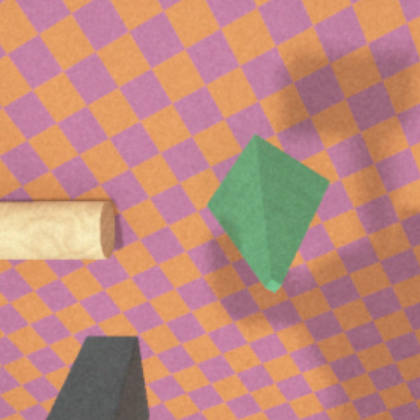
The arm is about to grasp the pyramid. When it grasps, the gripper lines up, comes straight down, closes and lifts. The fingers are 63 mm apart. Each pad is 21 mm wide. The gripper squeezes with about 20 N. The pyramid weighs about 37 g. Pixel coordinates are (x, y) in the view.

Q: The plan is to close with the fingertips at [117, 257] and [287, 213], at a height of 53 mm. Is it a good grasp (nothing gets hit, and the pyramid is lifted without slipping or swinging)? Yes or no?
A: No
